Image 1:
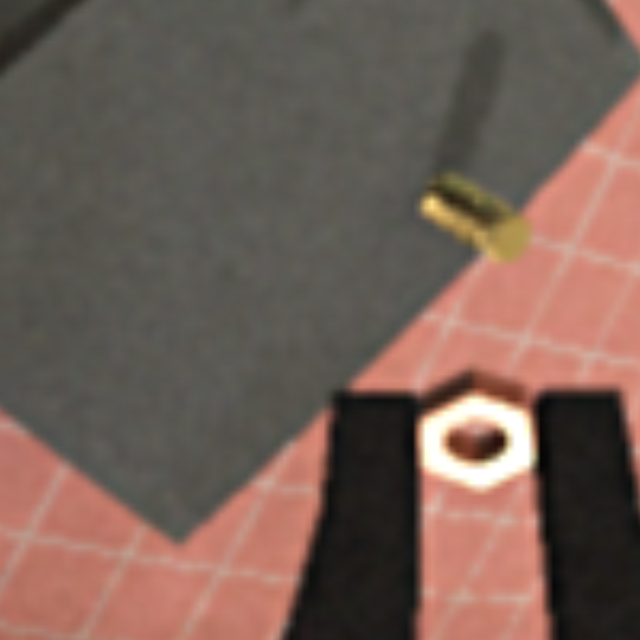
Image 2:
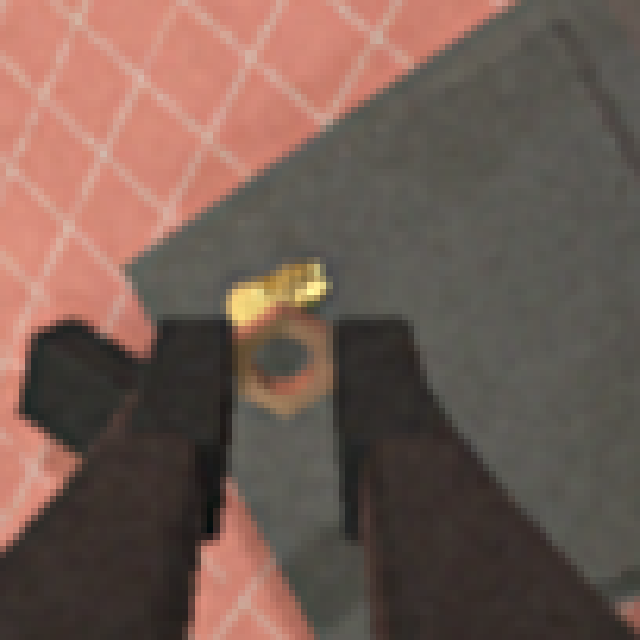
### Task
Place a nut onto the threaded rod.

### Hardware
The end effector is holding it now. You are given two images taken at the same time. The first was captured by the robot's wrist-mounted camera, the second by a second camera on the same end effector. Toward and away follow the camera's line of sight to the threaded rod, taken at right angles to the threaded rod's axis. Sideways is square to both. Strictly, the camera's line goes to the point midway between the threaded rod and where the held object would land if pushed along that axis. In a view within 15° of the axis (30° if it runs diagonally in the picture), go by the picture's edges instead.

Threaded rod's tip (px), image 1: [512, 240]
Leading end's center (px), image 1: [476, 409]
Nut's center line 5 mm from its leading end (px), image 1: [477, 441]
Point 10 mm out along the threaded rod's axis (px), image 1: [571, 277]
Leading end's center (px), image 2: [283, 351]
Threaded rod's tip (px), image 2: [247, 309]
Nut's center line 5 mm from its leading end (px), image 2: [283, 365]
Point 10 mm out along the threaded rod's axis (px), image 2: [197, 330]
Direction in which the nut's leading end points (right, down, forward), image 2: [0.02, -0.31, 0.95]
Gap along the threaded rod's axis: 19 mm
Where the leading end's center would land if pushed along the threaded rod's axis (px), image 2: [379, 305]
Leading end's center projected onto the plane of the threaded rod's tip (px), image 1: [363, 322]
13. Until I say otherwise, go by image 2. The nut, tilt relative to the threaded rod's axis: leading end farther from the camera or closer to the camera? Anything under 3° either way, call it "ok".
Farther
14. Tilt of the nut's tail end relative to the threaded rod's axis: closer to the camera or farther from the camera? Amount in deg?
32° closer
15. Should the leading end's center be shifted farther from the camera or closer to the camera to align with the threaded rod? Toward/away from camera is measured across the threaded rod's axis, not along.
Farther
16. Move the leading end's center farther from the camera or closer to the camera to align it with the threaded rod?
Farther
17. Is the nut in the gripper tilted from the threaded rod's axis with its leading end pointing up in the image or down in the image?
Up
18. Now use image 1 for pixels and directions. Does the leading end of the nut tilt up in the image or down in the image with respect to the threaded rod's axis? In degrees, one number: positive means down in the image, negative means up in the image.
-26
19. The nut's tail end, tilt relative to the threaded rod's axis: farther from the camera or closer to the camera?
Closer
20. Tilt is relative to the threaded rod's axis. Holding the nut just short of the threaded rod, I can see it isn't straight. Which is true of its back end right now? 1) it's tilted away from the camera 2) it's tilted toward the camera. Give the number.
2
